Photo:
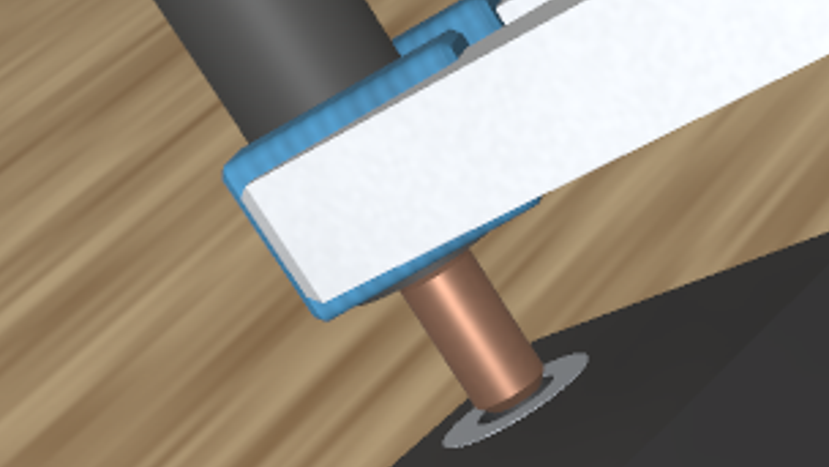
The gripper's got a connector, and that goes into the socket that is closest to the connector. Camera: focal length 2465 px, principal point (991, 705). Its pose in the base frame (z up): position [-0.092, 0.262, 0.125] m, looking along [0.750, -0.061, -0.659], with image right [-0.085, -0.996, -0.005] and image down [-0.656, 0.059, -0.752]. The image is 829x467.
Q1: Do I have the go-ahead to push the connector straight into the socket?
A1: Yes. It's lined up and straight, so push it straight in.
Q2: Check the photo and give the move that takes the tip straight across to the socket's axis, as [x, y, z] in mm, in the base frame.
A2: [0.1, 0.2, -0.1]
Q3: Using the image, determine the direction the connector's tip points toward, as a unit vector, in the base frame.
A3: [-0.26, -0.44, -0.86]
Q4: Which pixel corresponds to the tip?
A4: (516, 397)
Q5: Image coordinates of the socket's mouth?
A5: (515, 400)
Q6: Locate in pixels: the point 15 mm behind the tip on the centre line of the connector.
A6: (394, 207)
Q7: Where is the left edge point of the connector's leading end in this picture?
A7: (493, 412)
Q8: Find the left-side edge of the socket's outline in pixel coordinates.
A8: (477, 424)
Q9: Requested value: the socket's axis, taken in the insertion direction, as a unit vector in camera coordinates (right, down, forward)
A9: [0.47, 0.79, 0.39]
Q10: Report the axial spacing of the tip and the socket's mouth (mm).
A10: 0.2
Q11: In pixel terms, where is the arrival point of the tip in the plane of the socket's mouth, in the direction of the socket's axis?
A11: (518, 399)
